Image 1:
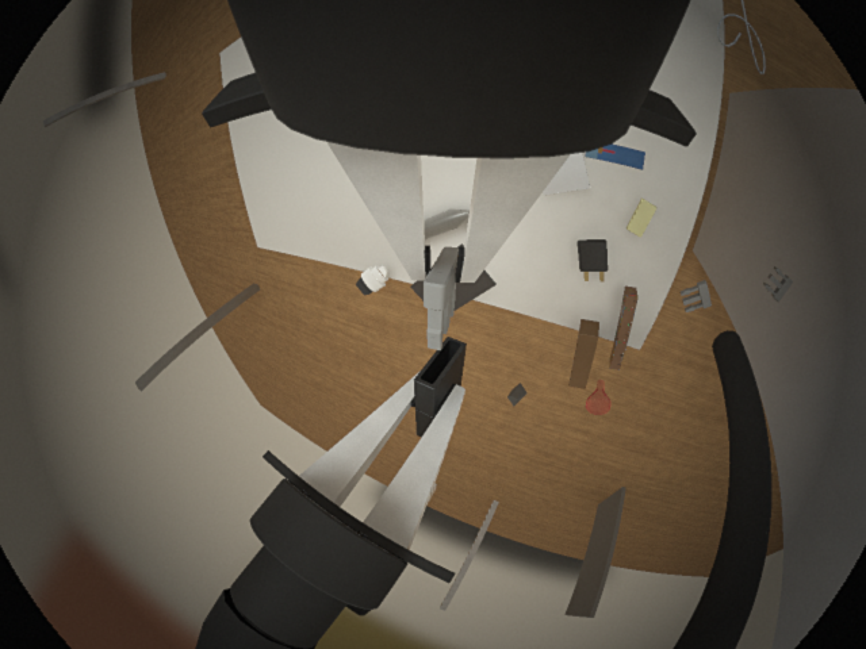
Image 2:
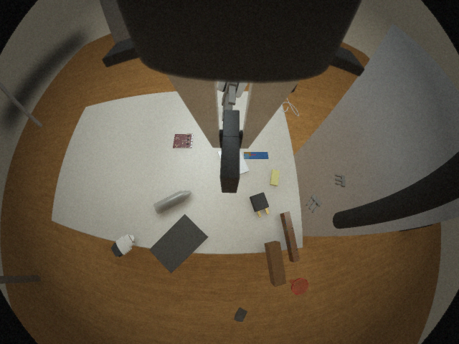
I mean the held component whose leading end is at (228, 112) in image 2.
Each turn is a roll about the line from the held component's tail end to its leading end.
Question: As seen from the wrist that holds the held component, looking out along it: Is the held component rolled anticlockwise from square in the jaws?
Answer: No

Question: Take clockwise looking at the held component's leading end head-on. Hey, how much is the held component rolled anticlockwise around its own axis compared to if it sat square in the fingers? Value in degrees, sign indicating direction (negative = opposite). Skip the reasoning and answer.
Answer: +13
